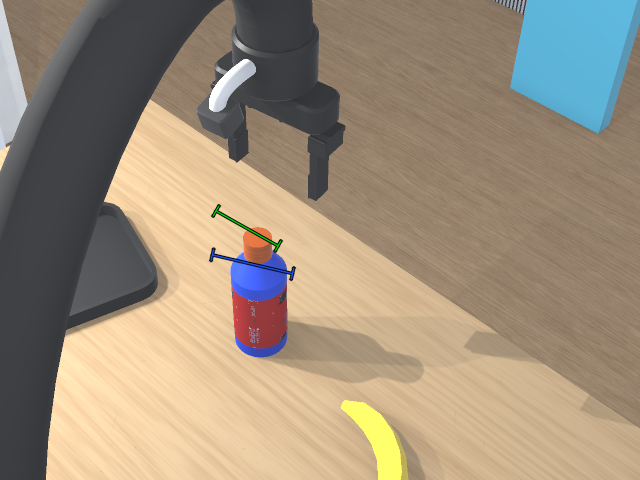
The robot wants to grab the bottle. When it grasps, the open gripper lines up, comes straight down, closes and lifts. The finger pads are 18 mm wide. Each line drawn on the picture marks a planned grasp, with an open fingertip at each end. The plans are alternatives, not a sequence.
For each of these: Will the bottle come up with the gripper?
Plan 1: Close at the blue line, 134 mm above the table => No
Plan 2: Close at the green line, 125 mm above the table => No
